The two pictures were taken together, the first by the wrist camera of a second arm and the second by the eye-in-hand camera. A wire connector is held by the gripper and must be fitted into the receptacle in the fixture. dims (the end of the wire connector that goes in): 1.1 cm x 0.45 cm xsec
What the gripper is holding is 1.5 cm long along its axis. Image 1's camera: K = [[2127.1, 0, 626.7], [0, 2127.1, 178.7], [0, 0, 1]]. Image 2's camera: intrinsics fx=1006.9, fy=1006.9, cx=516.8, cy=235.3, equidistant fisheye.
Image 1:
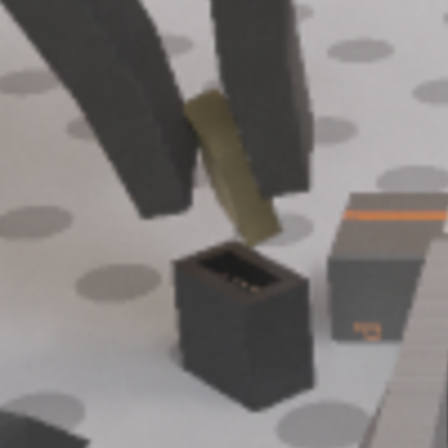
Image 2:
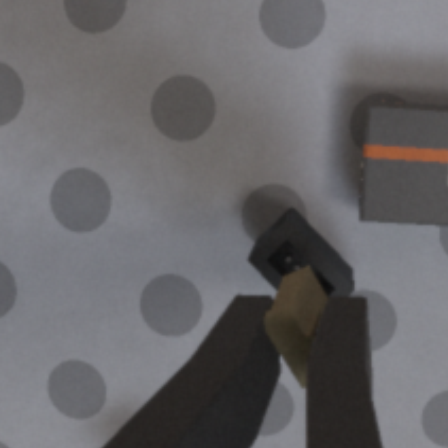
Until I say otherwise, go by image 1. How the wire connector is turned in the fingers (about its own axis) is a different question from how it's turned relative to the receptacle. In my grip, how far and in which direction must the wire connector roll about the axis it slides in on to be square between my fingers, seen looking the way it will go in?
25° clockwise
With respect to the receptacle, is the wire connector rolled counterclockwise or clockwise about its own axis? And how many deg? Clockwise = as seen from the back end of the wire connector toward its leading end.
17° clockwise
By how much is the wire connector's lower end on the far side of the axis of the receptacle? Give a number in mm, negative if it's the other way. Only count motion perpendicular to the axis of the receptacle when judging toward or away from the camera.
-2.6
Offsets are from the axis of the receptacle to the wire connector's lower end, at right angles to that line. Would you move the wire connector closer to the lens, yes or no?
No
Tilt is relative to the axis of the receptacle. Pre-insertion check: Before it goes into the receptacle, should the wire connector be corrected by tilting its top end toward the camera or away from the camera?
Its top end should be tilted 14° away from the camera.
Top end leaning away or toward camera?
toward
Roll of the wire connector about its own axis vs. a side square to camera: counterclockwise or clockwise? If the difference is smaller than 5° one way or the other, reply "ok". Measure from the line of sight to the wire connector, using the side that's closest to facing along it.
Counterclockwise
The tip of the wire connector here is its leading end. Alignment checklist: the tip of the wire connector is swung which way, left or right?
right
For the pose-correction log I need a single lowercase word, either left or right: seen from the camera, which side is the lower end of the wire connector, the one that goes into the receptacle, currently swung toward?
right
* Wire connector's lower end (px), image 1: [250, 218]
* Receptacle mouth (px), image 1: [239, 271]
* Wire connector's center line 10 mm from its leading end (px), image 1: [227, 154]
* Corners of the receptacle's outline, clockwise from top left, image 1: [195, 262], [228, 249], [283, 279], [250, 293]
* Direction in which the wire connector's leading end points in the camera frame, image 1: [0.15, 0.75, 0.64]
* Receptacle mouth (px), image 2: [301, 274]
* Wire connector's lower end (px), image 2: [313, 299]
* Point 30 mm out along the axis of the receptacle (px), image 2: [292, 320]
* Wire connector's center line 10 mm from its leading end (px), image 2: [302, 331]
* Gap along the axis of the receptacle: 8.3 mm
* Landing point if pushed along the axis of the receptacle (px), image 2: [315, 287]
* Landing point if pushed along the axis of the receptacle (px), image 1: [255, 279]
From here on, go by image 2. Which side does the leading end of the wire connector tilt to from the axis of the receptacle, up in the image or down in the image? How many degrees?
15° up
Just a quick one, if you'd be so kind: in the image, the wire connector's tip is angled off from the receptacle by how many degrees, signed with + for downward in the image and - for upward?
-15°
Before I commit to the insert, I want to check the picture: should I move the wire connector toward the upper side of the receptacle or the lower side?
Move it toward the upper side in the picture.
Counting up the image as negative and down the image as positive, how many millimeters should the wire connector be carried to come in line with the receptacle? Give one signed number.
-2.3 mm
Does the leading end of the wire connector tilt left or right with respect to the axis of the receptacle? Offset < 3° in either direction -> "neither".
Right
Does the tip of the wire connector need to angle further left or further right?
Further left
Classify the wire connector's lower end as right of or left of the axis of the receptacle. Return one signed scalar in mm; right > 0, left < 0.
2.2
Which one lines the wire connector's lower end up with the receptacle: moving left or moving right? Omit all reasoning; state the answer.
Left
